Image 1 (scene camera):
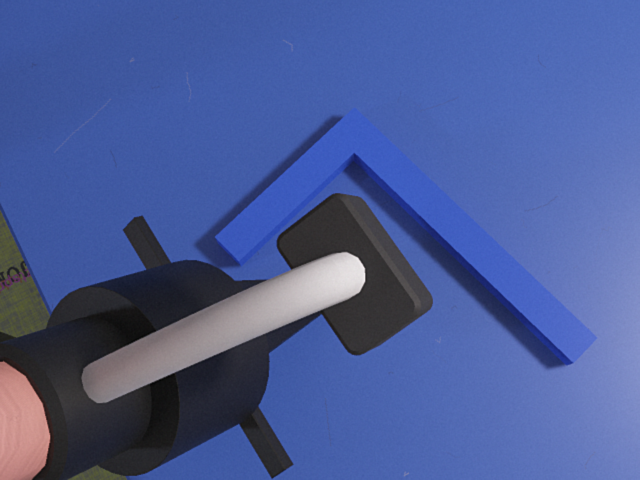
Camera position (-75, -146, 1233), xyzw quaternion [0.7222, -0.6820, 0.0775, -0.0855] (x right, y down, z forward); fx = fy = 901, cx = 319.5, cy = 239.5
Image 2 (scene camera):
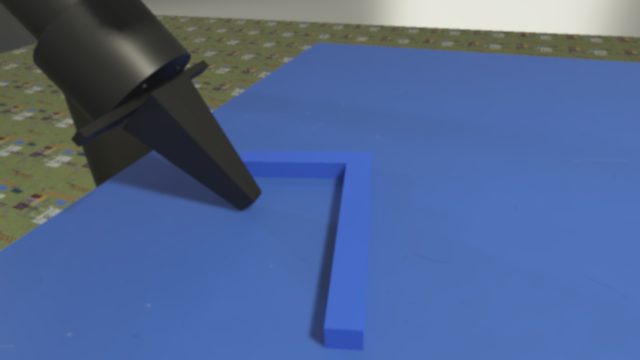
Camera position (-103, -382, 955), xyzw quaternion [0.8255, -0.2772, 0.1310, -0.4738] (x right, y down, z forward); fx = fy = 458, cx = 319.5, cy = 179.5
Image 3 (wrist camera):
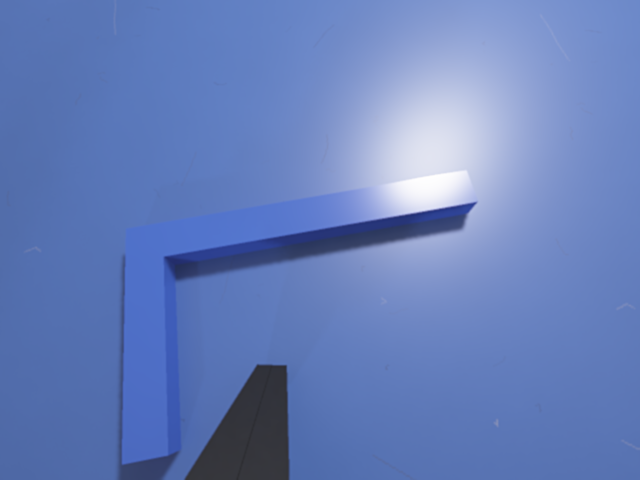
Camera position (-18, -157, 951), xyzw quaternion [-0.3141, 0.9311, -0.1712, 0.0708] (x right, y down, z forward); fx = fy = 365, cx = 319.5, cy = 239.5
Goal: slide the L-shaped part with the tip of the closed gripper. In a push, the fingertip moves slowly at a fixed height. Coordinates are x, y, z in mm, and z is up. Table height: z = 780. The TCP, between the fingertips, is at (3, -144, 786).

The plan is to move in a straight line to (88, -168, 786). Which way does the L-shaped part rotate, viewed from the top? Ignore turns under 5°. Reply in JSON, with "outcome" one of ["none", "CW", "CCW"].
{"outcome": "CW"}
